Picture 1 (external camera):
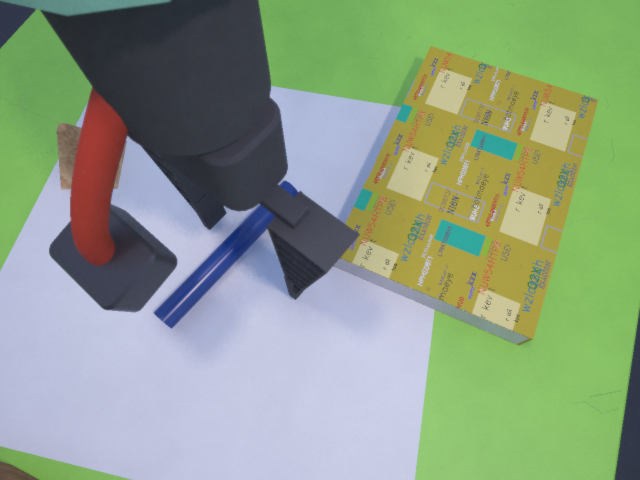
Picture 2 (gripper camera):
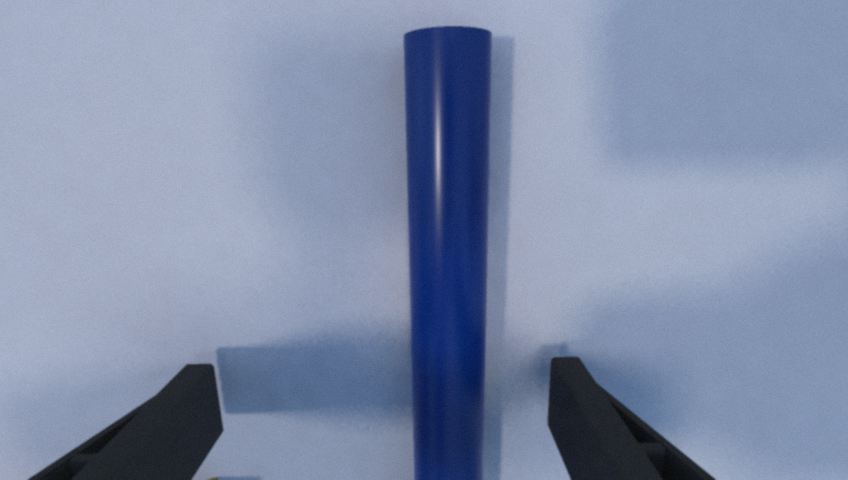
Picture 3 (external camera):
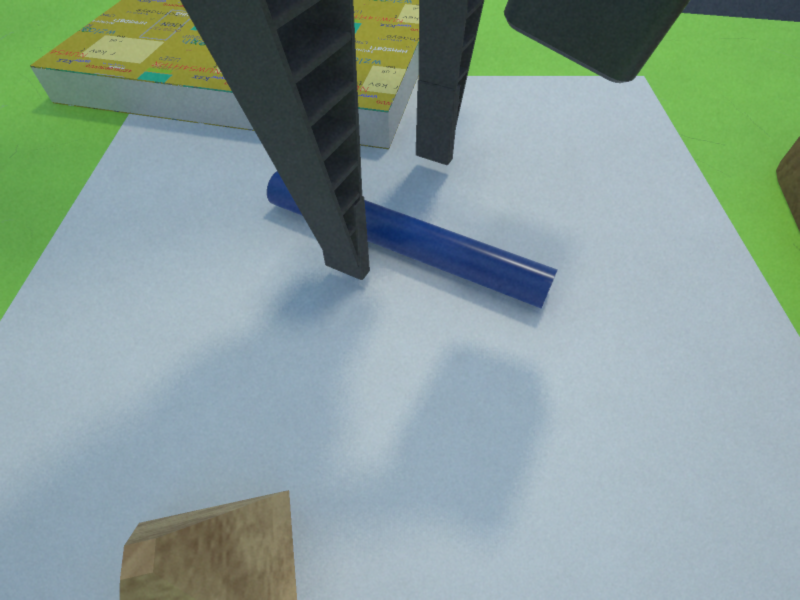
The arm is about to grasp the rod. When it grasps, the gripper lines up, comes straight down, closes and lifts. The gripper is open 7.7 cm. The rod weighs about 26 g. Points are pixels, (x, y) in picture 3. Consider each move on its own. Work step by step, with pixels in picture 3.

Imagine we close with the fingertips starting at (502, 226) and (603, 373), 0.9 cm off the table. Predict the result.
Way in: clear.
The fingers overlap it by 0.8 cm from their tips.
They meet a corner or a slope.
That's too steep for friction to hold.
Answer: It slips out as the fingers close.

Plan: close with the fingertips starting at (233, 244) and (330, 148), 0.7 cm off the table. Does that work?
Way in: clear.
The fingers overlap it by 1.0 cm from their tips.
Width at the pads: 1.6 cm
Once gripped, the pads press on it head-on.
Weight: about 26 g
Center of mass: (401, 233), 6.2 cm horizontally from the middle of where it's gripped
The pads can hold that.
Answer: Yes

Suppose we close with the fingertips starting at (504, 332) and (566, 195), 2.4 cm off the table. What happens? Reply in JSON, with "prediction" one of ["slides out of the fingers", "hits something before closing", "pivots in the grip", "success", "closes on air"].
Way in: clear.
Between the pads: nothing. They close 0.7 cm short of it.
Answer: {"prediction": "closes on air"}

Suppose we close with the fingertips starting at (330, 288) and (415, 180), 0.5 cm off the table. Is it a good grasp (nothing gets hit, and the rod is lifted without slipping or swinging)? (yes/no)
Way in: clear.
The fingers overlap it by 1.2 cm from their tips.
Width at the pads: 1.6 cm
Once gripped, the pads press on it head-on.
Weight: about 26 g
Center of mass: (401, 233), 1.2 cm horizontally from the middle of where it's gripped
The pads can hold that.
Answer: yes

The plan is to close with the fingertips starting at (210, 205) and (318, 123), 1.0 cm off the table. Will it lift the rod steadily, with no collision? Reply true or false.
Way in: a finger hits the book at (335, 102).
Answer: false
